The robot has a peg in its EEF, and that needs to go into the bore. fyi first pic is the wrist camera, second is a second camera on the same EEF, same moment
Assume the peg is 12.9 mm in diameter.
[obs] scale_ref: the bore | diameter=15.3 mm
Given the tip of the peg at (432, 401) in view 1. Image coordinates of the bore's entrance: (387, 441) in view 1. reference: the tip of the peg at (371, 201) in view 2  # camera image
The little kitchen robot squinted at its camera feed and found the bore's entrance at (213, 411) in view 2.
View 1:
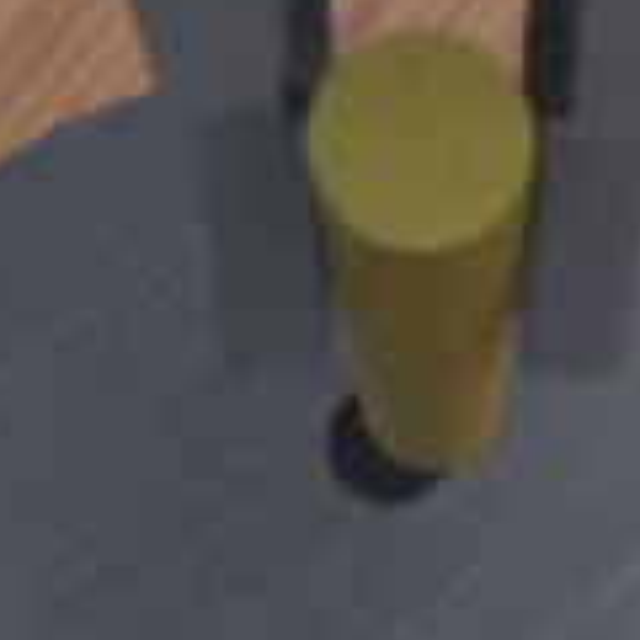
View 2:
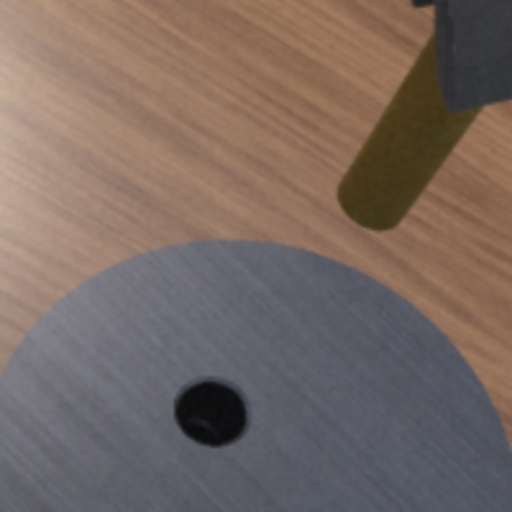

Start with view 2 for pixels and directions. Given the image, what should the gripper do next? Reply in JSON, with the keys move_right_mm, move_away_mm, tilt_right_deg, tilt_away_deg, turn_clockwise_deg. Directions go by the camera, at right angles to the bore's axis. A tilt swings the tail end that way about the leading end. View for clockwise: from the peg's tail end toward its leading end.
{"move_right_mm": -3.6, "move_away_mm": -10.0, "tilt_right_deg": 0, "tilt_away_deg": 0, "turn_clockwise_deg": 0}
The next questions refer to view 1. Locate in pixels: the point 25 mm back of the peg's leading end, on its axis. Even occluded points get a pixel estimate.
(429, 339)
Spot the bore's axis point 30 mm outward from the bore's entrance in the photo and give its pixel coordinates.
(381, 393)
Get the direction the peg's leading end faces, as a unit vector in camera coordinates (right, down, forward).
[-0.01, 0.06, 1.00]
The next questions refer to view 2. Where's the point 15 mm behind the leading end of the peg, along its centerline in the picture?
(405, 149)
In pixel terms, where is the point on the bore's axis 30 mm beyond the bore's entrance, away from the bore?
(256, 342)
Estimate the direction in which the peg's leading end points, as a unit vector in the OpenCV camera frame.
[-0.48, 0.56, 0.68]
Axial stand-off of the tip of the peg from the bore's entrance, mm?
71 mm
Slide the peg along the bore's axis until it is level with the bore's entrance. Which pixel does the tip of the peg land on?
(249, 385)
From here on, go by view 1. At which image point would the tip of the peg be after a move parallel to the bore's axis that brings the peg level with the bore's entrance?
(432, 513)
